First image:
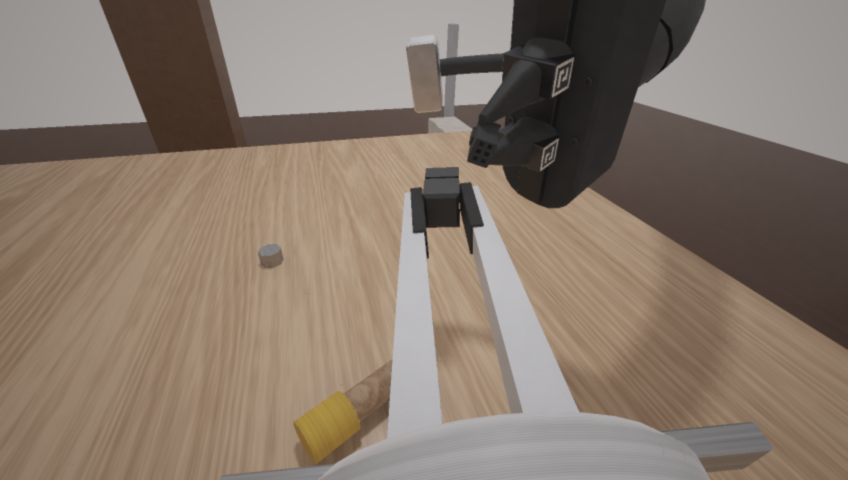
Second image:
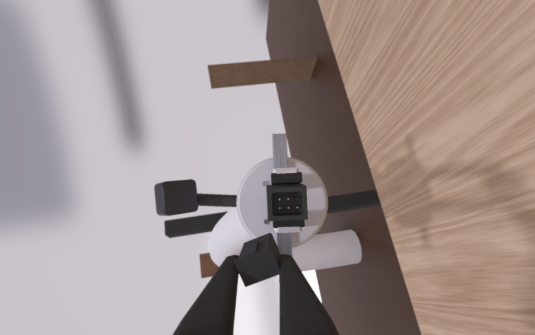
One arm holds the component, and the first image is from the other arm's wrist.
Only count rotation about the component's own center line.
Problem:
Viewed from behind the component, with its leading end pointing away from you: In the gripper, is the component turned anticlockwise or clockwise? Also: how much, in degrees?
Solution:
20° anticlockwise

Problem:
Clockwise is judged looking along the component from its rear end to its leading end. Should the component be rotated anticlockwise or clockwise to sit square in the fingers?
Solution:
clockwise
